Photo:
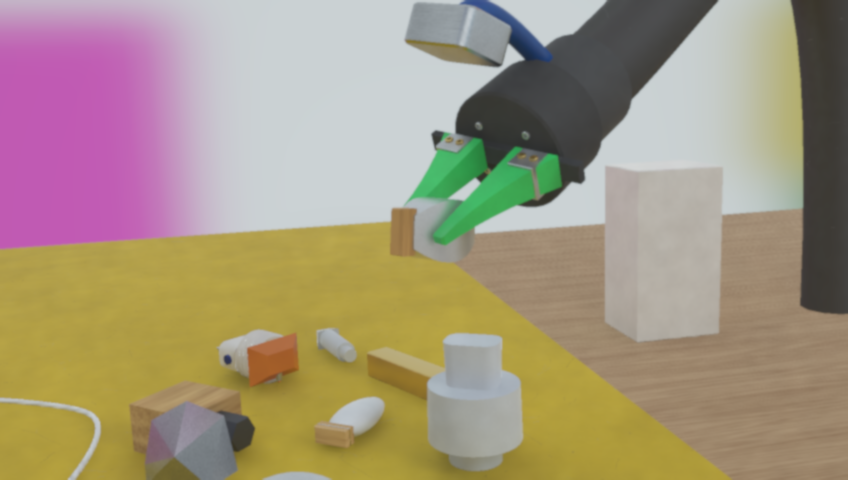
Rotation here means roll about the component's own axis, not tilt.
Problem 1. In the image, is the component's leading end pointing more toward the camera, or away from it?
Toward
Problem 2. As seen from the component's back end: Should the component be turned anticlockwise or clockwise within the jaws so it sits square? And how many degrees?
9° anticlockwise
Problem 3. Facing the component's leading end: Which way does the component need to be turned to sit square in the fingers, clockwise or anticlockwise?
Clockwise
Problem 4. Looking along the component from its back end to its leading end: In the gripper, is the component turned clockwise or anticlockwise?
Clockwise
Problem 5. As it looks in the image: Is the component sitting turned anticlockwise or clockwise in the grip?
Anticlockwise
